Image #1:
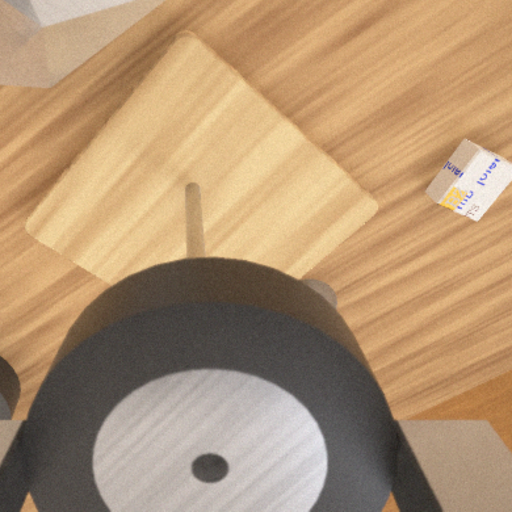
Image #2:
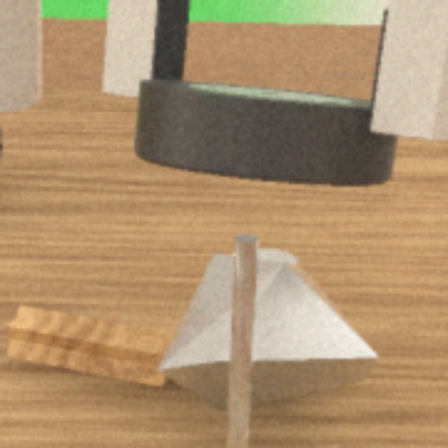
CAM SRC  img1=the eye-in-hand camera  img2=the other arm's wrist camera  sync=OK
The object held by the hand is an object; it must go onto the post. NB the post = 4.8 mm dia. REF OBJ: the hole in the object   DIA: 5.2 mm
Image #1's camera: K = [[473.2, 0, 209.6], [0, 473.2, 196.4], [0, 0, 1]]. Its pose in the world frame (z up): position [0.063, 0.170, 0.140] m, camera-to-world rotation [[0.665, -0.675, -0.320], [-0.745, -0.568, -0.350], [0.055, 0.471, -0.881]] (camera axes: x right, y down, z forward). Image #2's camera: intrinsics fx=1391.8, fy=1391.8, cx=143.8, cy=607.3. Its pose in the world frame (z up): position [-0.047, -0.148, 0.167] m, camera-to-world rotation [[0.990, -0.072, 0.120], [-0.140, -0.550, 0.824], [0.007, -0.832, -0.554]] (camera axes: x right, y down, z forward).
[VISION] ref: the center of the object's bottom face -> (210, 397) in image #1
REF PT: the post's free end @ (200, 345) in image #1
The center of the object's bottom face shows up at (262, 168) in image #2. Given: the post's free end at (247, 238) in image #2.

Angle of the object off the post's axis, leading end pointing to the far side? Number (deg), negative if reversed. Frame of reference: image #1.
+11.1
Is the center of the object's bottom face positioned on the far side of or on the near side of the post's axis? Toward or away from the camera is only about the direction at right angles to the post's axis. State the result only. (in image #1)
near side
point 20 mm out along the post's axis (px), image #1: (205, 441)
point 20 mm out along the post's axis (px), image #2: (251, 137)
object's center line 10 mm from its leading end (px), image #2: (268, 114)
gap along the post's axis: 13.8 mm
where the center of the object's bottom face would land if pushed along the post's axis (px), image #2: (258, 236)
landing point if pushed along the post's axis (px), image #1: (206, 335)
